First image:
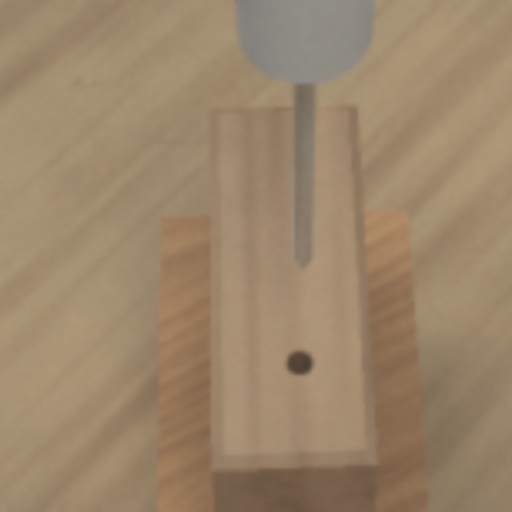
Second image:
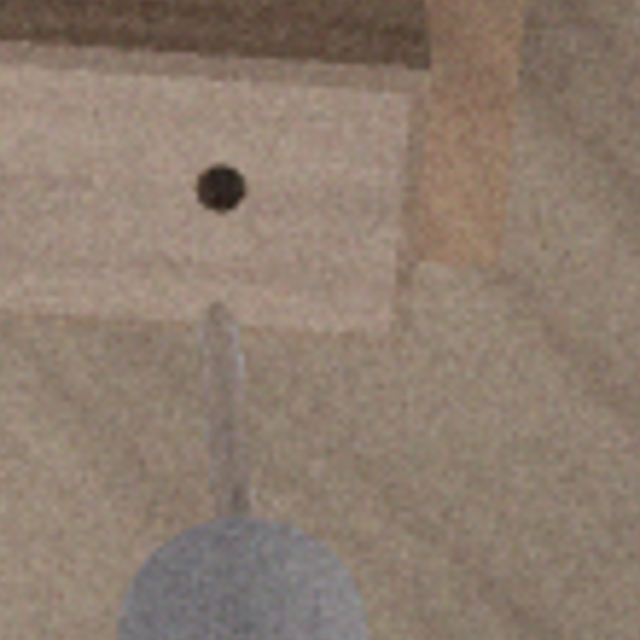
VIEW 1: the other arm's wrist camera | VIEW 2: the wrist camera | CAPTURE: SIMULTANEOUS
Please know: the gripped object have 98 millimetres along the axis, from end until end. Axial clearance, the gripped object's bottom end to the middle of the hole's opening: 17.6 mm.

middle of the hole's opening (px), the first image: (300, 362)
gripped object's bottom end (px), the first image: (303, 269)
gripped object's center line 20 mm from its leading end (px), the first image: (304, 154)
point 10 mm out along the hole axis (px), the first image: (299, 311)
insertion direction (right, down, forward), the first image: [-0.04, 0.60, 0.80]
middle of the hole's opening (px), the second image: (220, 189)
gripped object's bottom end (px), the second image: (217, 302)
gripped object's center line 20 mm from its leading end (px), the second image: (229, 459)
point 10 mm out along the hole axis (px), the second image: (217, 255)
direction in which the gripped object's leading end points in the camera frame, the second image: [-0.04, -0.32, 0.95]
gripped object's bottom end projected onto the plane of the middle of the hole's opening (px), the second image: (221, 183)
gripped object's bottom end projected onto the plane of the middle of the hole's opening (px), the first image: (303, 362)

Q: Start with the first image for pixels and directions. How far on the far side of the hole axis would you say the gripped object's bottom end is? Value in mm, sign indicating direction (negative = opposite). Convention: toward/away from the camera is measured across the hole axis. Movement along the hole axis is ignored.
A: 0.0

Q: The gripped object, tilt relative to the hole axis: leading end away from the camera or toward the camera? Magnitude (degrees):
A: 2° away
